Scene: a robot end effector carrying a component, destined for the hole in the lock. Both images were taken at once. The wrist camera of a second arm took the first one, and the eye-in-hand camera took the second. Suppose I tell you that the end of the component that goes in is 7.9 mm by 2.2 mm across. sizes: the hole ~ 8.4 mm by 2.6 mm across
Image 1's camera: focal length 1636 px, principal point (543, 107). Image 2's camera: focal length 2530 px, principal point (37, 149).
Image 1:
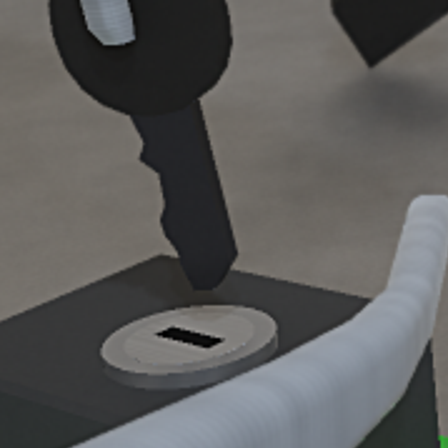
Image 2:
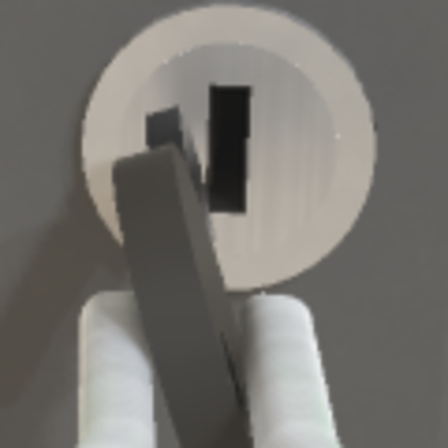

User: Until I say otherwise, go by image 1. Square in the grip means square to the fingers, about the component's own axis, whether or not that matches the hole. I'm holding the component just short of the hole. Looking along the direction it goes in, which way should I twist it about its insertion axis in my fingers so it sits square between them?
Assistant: Clockwise

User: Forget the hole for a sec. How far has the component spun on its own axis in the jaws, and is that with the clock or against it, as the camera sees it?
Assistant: 18 degrees against the clock

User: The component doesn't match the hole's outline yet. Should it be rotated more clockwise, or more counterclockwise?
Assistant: It should be rotated more clockwise.

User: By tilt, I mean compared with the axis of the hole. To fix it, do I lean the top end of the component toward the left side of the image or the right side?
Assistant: Right side

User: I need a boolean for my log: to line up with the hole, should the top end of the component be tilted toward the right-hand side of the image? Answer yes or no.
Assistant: yes

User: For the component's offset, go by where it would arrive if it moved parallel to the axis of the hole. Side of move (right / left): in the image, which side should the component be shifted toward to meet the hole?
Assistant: Left

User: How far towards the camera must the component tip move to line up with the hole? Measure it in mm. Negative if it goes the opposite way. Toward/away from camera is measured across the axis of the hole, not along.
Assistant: 1.3

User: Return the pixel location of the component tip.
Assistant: (208, 286)

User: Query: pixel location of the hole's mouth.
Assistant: (189, 337)

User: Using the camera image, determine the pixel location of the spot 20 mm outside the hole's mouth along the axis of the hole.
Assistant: (167, 160)

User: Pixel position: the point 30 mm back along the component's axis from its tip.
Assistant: (139, 20)

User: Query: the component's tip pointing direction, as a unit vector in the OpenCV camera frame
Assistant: [0.18, 0.94, 0.28]

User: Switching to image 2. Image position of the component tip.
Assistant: (179, 154)

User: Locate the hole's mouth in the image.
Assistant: (227, 149)

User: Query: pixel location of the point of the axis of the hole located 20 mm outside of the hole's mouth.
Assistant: (213, 231)

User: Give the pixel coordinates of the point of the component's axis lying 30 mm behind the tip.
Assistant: (196, 338)

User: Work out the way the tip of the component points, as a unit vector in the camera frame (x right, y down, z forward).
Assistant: [0.02, -0.31, 0.95]

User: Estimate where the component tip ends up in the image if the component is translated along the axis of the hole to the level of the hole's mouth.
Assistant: (183, 136)

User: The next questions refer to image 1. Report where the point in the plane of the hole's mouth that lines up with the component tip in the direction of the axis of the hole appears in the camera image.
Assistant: (213, 329)
